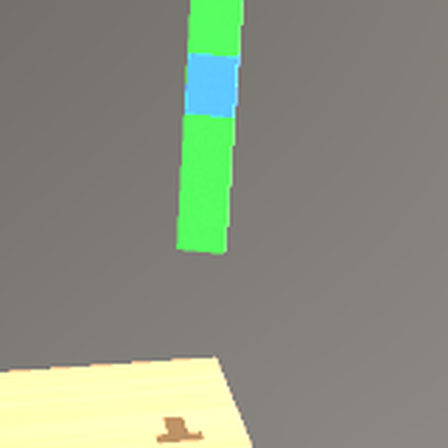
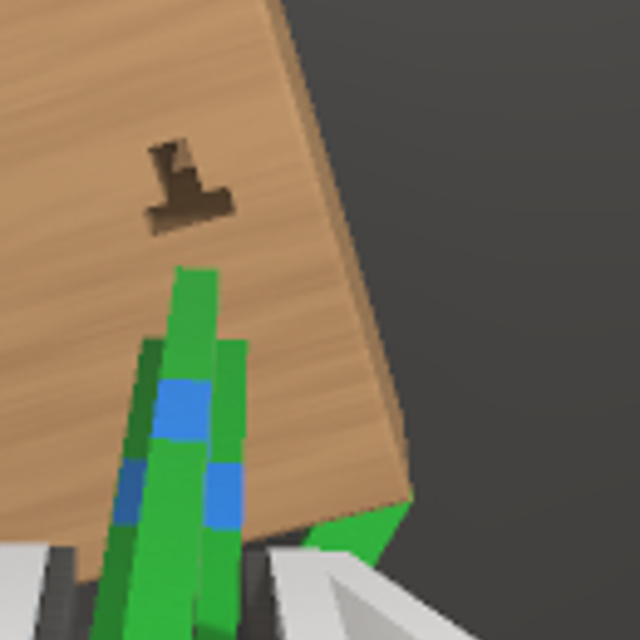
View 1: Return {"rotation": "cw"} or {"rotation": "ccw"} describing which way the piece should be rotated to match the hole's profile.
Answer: {"rotation": "ccw"}
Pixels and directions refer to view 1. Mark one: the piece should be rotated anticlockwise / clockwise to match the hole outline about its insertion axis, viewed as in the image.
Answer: anticlockwise
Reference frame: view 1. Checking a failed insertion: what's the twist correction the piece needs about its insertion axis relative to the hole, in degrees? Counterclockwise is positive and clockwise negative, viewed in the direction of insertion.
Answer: 19°
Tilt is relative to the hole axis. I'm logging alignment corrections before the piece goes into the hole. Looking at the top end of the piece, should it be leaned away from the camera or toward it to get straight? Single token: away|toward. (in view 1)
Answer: toward
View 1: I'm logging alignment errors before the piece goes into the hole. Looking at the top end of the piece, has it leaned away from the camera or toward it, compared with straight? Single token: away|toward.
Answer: away
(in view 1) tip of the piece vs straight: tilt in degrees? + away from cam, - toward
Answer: -2°
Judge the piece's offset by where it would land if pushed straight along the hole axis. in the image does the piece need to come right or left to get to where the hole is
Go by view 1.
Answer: left
